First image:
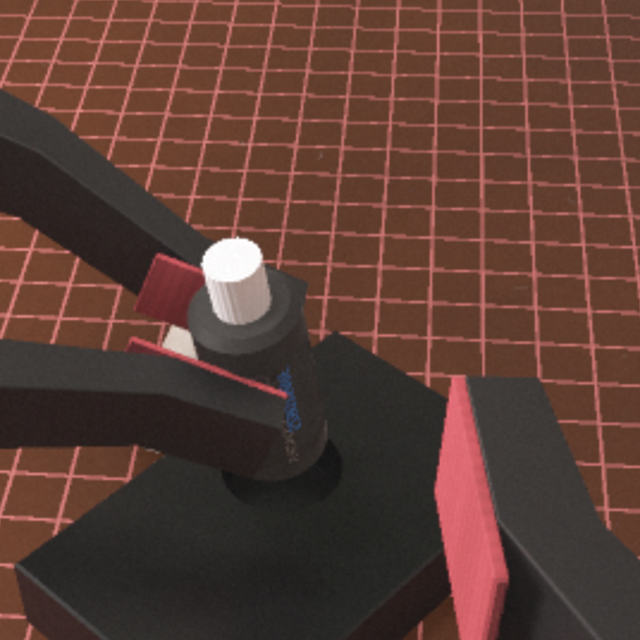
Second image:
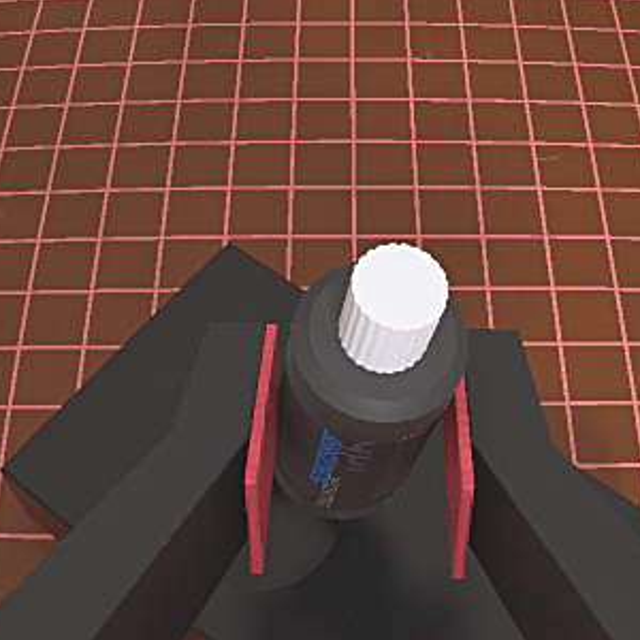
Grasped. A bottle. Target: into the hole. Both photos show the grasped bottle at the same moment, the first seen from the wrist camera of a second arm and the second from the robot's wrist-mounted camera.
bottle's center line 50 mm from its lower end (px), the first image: (238, 288)
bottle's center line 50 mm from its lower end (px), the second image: (388, 317)
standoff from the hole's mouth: 22.9 mm
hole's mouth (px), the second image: (258, 515)
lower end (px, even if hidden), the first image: (276, 443)
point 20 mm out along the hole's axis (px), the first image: (280, 406)
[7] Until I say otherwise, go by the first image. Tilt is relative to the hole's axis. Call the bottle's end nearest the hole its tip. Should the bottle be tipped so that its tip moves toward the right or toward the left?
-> Its tip should move toward the left.
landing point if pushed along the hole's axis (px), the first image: (278, 512)
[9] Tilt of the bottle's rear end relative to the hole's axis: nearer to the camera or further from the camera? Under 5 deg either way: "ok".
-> nearer
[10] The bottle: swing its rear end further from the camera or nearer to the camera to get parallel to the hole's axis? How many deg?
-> further, 7 deg
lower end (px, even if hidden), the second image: (338, 455)
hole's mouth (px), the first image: (281, 466)
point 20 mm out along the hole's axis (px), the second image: (250, 466)
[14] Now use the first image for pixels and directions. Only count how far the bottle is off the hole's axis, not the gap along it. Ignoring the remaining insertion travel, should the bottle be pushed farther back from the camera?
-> Yes.
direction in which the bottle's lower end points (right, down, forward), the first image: [0.15, 0.61, 0.78]
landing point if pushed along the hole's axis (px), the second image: (339, 512)
